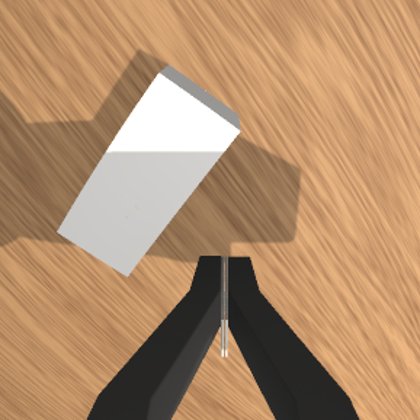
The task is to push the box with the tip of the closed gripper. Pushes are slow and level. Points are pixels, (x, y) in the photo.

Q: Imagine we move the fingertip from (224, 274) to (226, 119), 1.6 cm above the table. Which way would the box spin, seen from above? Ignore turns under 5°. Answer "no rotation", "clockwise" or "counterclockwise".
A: counterclockwise
